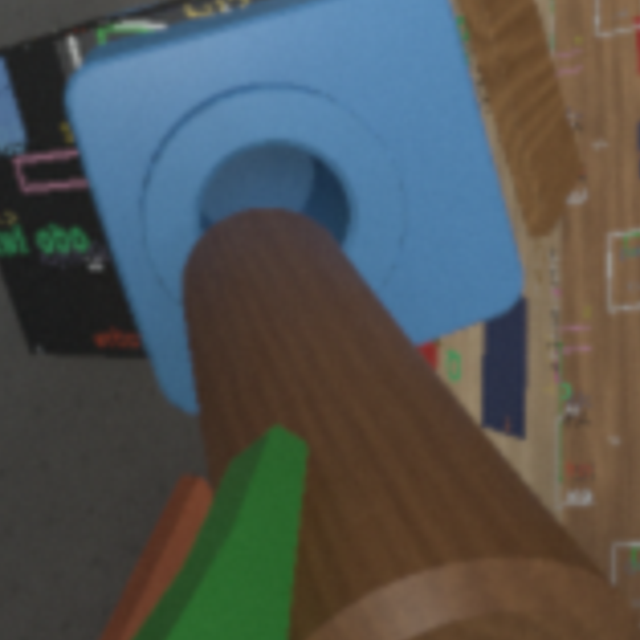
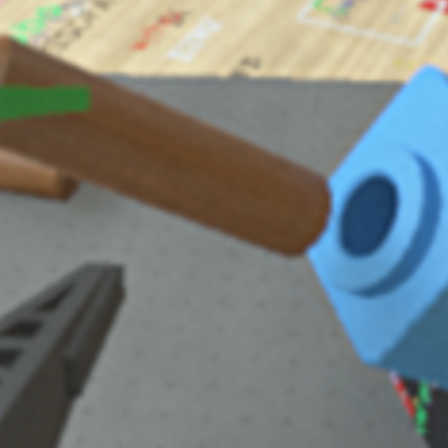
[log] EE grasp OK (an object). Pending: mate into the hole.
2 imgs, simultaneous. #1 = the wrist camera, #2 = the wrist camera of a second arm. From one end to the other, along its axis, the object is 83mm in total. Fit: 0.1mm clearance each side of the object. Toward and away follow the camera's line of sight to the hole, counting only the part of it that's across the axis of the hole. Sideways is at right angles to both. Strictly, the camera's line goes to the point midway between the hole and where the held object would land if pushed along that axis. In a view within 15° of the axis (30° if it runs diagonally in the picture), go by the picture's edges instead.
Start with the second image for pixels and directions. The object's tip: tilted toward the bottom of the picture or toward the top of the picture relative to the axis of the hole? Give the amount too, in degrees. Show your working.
Tip at (308, 217)
50 mm back along its center line: (121, 140)
If it were straight, that would be at (121, 140)
The difference has a component of 0.0 px toward the top of the picture
At about 4.99 px/mm, that's 0.0 / 4.99 = 0.0 mm
Its back end leans asin(0.0 / 50) = 0° that way
Answer: 0°
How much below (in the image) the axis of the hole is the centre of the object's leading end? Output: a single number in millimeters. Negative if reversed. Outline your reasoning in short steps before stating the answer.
Tip at (308, 217), hole at (364, 214)
Gap along the axis ≈ 15.4 mm
Pushed straight in, it lands at (357, 237)
Its miss has a component of 23.9 px toward the bottom of the picture
Scale that way ≈ 4.27 px/mm
Offset = 23.9 / 4.27 = 5.6 mm
Answer: +5.6
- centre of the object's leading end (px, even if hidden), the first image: (264, 283)
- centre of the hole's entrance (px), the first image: (276, 220)
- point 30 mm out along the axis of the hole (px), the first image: (312, 283)
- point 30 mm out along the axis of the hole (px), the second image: (265, 172)
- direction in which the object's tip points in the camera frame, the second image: [0.74, 0.31, 0.60]
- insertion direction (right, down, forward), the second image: [0.74, 0.31, 0.60]
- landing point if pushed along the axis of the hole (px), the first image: (250, 251)
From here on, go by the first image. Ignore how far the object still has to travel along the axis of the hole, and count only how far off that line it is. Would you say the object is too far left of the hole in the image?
Yes
